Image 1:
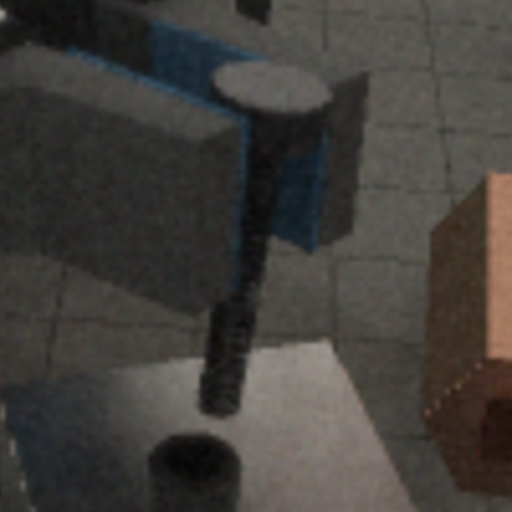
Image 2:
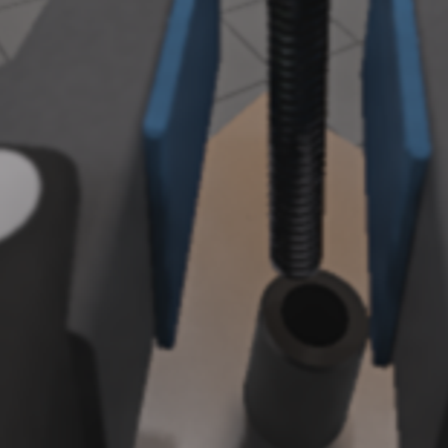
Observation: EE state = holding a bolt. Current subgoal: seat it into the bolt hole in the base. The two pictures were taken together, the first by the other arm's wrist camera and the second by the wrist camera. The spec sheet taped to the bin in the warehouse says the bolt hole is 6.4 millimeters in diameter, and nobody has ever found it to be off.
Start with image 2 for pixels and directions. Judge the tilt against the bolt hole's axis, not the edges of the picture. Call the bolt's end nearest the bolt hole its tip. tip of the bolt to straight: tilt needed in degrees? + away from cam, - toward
-2°
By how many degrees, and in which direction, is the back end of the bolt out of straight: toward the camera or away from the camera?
2°, toward the camera
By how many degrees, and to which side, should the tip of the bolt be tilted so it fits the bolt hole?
7° to the left
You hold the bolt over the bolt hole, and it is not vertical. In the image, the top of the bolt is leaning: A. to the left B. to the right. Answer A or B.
A
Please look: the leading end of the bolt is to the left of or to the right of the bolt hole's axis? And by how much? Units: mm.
Left, 2.8 mm
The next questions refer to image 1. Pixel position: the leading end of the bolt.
(217, 406)
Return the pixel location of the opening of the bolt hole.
(195, 461)
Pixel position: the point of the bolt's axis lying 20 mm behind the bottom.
(244, 249)
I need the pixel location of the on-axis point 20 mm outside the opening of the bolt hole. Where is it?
(205, 320)
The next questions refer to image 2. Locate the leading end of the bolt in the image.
(295, 258)
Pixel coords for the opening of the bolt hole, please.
(315, 314)
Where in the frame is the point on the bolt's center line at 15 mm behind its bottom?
(297, 133)
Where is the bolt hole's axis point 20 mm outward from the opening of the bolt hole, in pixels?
(352, 155)
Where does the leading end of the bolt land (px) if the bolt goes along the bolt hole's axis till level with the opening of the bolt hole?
(285, 306)
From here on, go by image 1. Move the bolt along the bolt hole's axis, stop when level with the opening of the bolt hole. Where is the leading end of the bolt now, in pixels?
(214, 450)
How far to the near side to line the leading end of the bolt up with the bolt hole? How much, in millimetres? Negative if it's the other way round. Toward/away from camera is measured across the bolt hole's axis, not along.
+1.9
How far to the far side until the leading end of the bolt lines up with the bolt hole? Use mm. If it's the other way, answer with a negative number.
-1.9
